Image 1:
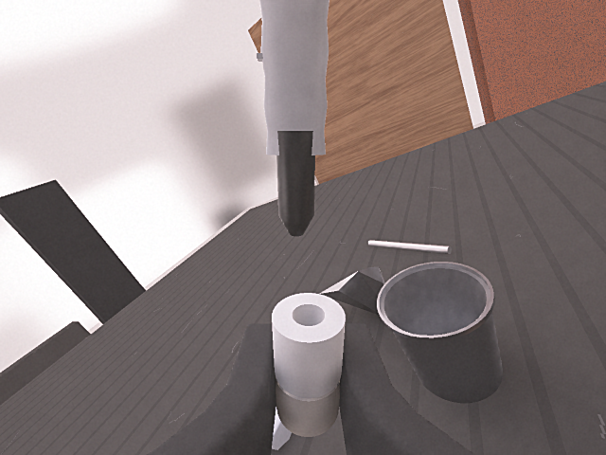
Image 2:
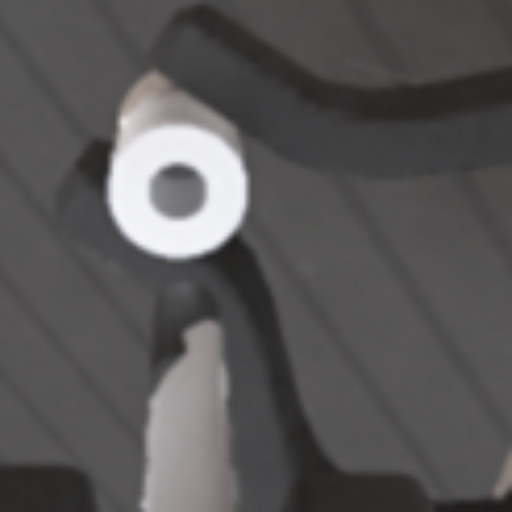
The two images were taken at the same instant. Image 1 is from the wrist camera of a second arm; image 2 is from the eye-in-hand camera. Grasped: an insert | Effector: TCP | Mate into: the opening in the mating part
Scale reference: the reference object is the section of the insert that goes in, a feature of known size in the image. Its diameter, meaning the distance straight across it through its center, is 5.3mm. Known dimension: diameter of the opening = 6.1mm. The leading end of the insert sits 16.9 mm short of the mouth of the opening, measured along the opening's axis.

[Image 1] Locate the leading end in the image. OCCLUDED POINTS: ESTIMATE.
(296, 233)
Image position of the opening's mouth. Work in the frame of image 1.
(308, 314)
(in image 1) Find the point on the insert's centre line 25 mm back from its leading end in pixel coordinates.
(294, 39)
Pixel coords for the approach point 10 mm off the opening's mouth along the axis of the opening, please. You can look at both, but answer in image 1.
(308, 266)
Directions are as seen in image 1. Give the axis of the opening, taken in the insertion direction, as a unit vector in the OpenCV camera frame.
[0.00, 0.93, 0.36]
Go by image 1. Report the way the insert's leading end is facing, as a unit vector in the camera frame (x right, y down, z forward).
[0.00, 0.93, 0.36]
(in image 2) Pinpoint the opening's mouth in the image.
(178, 191)
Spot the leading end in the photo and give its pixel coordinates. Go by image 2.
(185, 295)
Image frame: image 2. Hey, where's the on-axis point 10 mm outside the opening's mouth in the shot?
(177, 231)
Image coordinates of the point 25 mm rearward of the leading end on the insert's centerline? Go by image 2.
(187, 472)
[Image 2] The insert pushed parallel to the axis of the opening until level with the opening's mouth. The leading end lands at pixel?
(185, 219)
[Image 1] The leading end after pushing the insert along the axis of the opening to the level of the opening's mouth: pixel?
(297, 322)
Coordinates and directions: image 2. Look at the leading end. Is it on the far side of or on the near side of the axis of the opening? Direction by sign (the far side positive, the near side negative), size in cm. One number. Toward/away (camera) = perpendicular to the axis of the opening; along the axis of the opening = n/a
0.3
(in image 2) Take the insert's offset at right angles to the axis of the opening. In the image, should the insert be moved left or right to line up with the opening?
Left
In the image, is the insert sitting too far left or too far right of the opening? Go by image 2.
Right
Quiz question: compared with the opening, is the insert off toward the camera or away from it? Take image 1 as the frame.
Toward it
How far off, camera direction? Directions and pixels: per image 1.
2 mm too close to the camera.
